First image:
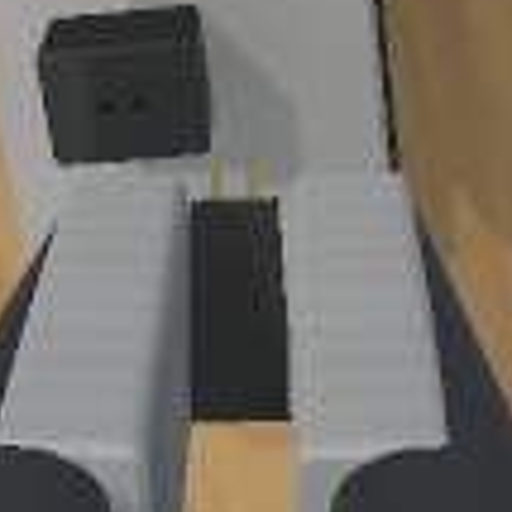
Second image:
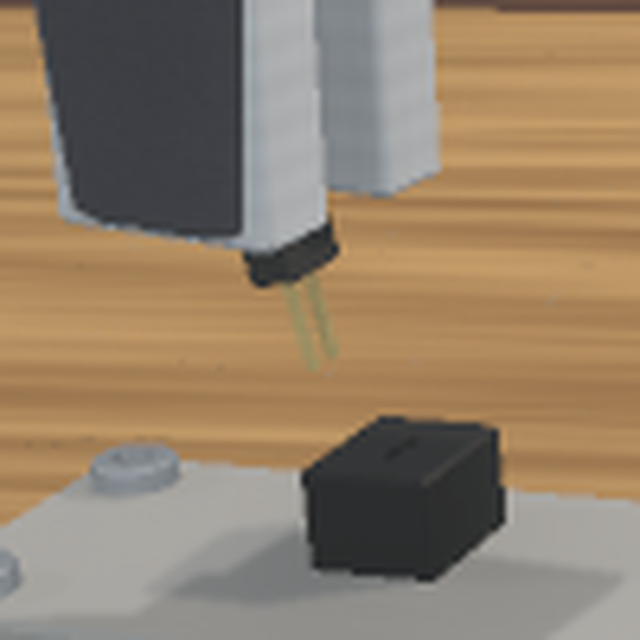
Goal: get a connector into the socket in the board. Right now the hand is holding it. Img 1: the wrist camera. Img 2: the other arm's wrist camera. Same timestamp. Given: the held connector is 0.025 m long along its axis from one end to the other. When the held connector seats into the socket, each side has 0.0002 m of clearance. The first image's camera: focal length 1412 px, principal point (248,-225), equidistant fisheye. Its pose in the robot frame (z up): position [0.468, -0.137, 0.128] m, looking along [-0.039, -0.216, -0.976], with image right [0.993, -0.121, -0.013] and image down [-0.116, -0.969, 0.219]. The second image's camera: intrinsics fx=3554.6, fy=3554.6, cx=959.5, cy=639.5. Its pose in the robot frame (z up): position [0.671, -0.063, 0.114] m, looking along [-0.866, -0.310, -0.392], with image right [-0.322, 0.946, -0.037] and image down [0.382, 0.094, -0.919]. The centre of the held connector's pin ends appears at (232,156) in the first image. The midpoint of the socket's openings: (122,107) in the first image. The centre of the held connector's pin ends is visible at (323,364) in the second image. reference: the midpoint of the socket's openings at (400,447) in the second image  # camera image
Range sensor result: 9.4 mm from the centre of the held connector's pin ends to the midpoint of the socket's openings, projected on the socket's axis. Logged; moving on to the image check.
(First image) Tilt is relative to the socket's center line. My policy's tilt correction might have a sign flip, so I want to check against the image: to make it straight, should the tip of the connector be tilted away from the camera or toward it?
The tip should be tilted away from the camera.

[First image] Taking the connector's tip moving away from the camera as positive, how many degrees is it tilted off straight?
-10°

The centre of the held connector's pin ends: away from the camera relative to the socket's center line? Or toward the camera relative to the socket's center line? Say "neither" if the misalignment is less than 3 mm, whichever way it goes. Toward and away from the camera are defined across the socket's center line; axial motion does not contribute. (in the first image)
neither

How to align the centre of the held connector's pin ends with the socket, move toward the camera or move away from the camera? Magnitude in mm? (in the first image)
1.9 mm away

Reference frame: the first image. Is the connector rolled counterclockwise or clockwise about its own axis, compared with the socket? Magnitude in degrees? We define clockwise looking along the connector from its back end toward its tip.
Hard to tell from this view: somewhere between 12° clockwise and 19° counterclockwise. I'd look again from closer, or from another side.

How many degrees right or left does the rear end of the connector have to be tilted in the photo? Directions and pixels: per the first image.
4° left.

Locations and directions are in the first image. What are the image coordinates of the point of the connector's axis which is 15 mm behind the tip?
(237,296)

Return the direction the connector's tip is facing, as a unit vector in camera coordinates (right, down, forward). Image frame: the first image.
[-0.03, -0.38, 0.92]

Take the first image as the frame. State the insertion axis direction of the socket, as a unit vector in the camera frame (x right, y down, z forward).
[0.01, -0.22, 0.98]

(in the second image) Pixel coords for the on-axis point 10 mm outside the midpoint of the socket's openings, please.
(386,318)

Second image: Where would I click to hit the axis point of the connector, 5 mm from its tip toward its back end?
(304,297)

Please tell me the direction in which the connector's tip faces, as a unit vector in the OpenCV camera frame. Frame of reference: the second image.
[0.21, 0.91, 0.35]

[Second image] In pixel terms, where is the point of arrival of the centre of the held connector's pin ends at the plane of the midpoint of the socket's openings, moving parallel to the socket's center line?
(337,488)

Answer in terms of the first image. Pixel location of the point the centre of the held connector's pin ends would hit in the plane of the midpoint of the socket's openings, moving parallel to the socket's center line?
(235,100)
